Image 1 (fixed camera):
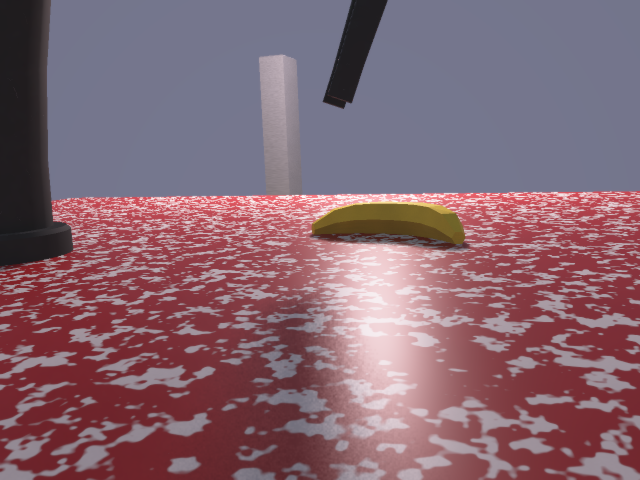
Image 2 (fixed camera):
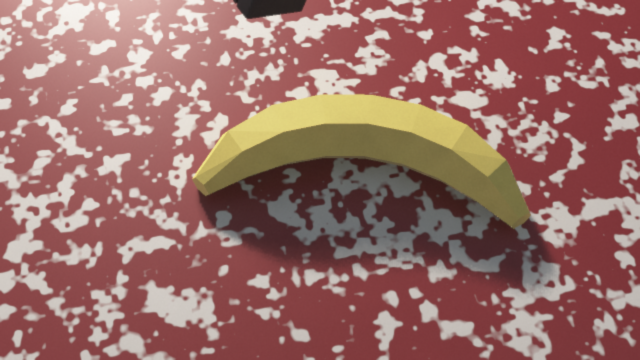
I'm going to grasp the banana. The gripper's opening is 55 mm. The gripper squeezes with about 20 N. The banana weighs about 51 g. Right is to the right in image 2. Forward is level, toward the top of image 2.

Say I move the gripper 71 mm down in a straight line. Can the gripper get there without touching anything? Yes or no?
Yes
